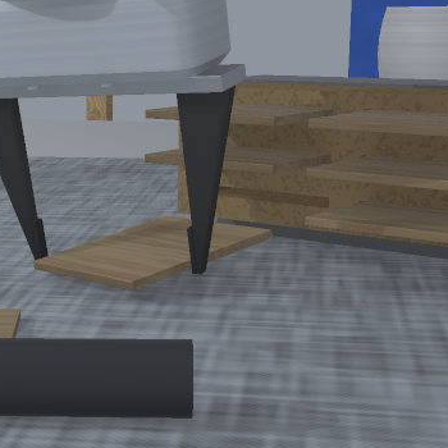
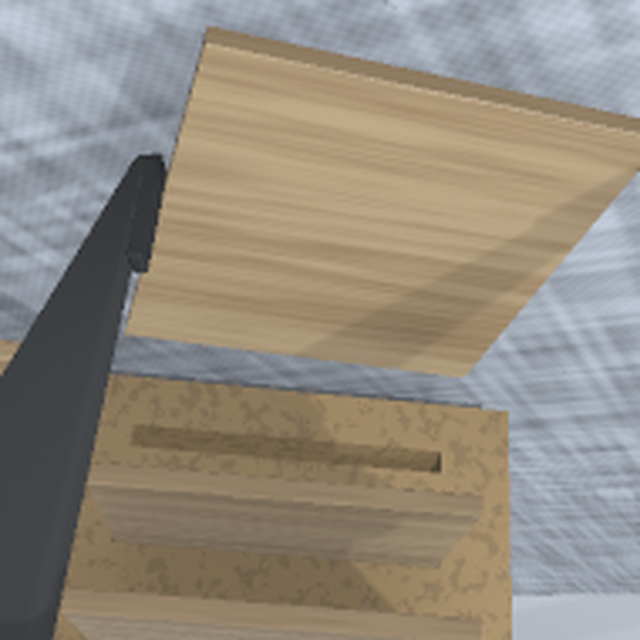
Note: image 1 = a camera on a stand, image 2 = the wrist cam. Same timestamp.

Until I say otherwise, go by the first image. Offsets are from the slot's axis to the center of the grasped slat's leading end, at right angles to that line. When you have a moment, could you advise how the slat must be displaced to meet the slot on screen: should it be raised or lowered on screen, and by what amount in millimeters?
Raised, 8.6 mm

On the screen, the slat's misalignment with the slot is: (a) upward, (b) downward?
(b) downward

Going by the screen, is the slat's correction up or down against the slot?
The correction is up on the screen.

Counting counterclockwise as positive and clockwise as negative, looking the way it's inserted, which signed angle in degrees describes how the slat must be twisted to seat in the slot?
-3°

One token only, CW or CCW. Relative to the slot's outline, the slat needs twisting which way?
CW

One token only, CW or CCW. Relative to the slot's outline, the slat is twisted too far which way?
CCW

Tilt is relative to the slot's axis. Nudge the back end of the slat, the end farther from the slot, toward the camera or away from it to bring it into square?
Toward the camera

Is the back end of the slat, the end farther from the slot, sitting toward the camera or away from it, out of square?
Away from it

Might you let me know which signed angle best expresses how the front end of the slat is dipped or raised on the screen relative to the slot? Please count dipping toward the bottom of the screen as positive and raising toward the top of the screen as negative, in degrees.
-5°

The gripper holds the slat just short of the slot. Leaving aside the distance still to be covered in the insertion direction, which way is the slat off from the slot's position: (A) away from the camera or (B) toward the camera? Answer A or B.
A
